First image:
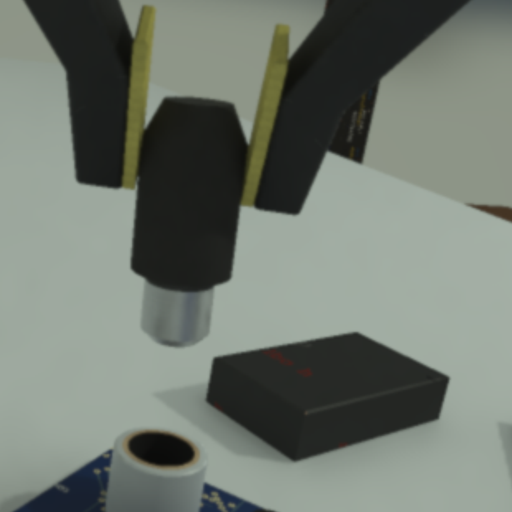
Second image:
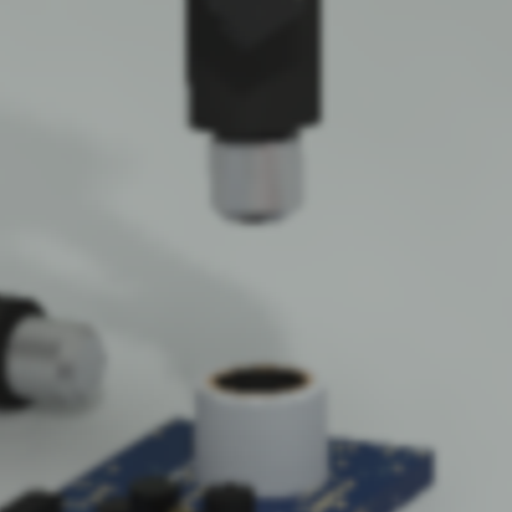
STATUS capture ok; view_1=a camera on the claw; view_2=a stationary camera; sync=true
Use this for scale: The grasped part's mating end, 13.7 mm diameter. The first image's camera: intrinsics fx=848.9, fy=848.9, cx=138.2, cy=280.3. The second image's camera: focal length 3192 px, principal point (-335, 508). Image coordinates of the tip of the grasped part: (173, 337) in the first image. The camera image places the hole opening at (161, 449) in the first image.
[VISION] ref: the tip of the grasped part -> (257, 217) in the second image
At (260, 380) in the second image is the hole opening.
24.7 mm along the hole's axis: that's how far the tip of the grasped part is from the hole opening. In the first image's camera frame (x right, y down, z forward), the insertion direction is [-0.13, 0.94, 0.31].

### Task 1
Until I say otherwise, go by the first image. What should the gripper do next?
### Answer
Tilt the grasped part's top 3° right, pivoting on its tip. Shift the grasped part 1.0 mm right. Then slide it straight in.
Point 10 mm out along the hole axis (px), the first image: (168, 405)
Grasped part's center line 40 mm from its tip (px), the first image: (195, 134)
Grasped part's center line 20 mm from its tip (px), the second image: (254, 81)
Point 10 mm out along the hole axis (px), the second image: (259, 315)
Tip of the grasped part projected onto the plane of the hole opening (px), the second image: (259, 378)
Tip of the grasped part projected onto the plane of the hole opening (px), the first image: (156, 448)
